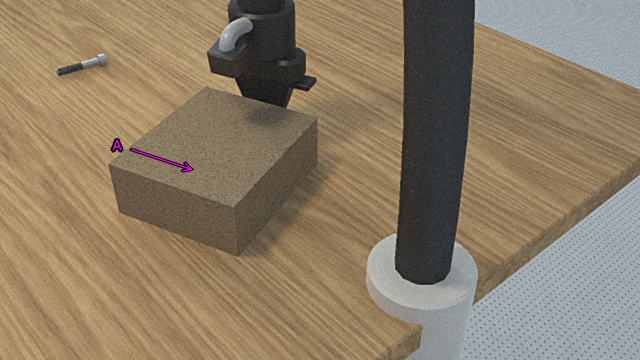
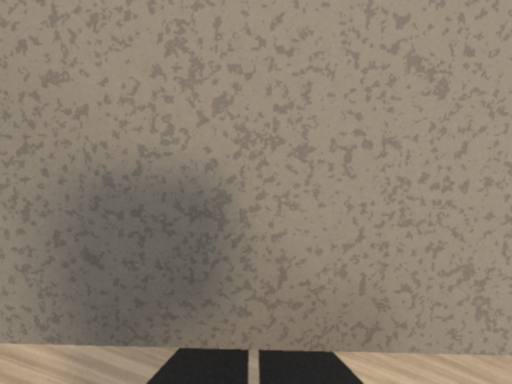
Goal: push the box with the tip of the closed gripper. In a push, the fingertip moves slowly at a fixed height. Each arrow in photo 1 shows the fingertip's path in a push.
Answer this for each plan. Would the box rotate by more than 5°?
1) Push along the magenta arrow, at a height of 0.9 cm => No.
